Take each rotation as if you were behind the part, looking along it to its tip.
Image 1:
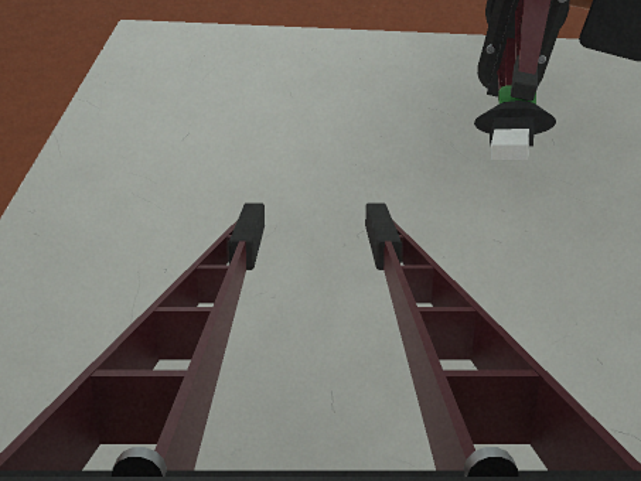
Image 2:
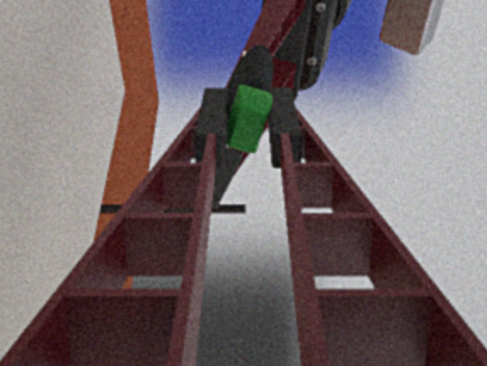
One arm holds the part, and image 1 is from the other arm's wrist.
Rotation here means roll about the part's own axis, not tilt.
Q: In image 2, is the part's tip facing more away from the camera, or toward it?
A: away

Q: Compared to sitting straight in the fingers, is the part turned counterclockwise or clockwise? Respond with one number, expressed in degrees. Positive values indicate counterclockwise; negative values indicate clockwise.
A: -17
